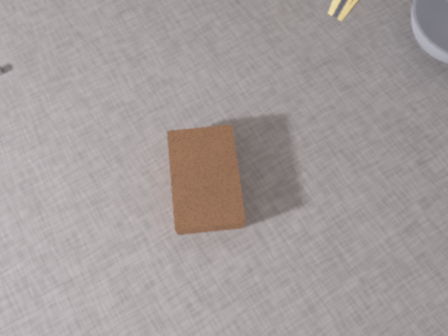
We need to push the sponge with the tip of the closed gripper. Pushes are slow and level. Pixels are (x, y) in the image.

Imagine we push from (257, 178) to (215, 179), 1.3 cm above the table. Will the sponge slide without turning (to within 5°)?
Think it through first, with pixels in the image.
In the image, it goes mostly left.
The center of mass is at (205, 179).
The push's line passes through the center of mass.
Pushing left, through the center of mass, slides it with almost no turn.
Answer: Yes
